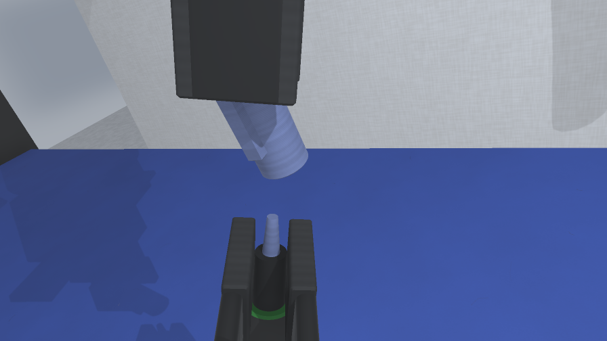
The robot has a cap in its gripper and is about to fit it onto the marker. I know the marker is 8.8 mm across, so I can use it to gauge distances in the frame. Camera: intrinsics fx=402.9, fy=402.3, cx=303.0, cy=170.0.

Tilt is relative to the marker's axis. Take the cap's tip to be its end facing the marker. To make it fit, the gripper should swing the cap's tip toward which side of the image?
Left
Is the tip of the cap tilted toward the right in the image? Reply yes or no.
yes
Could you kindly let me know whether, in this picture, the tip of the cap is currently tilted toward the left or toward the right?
The tip is tilted toward the right.
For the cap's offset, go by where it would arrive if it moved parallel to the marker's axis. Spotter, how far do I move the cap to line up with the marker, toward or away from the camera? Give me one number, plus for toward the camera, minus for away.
+3 mm
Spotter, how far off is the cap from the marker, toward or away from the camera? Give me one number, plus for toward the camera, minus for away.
-3 mm
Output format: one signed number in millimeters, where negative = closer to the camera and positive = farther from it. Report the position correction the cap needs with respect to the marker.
-3
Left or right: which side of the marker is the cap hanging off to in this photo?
right
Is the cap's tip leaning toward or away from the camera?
It's leaning away from the camera.
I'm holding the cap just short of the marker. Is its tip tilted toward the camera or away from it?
Away from the camera.
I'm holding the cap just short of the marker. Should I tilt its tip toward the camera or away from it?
Toward the camera.
